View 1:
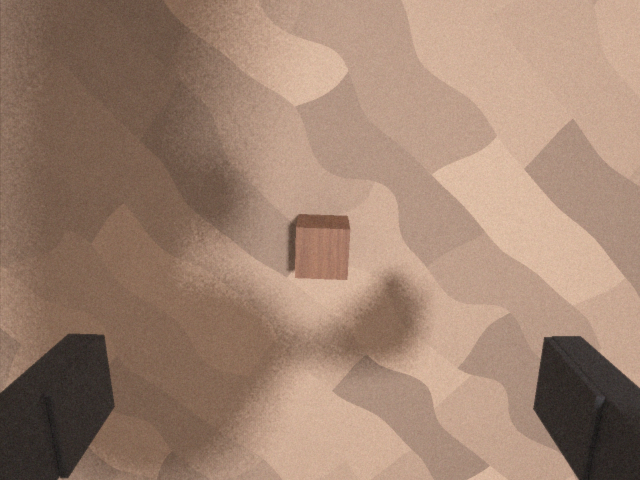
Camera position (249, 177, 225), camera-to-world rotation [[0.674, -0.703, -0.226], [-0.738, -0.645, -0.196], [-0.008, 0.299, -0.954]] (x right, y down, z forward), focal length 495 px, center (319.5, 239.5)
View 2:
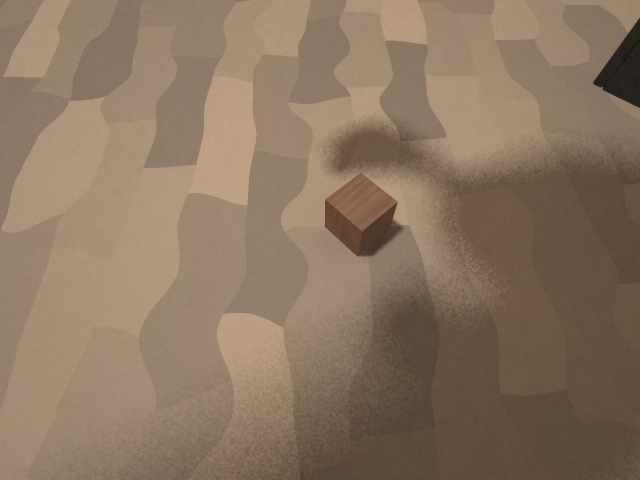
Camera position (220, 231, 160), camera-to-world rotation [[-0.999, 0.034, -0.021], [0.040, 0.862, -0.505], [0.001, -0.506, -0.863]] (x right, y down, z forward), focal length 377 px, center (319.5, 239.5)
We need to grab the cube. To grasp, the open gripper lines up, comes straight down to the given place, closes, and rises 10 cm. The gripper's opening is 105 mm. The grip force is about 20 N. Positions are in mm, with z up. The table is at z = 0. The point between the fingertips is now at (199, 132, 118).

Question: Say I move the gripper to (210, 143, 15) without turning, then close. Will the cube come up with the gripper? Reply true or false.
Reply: true

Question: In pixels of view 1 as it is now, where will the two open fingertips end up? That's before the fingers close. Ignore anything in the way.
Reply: (201, 209) and (442, 210)

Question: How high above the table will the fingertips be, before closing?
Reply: 15 mm
